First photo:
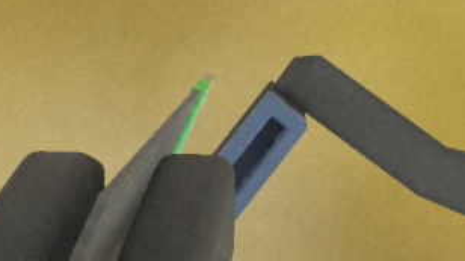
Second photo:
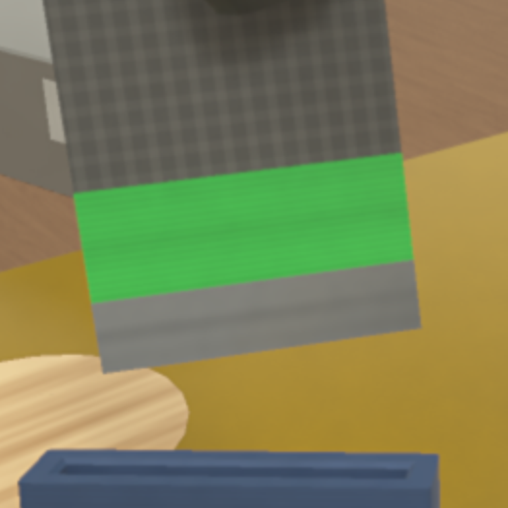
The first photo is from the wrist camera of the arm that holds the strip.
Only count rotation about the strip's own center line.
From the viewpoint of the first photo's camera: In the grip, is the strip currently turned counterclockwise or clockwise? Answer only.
clockwise
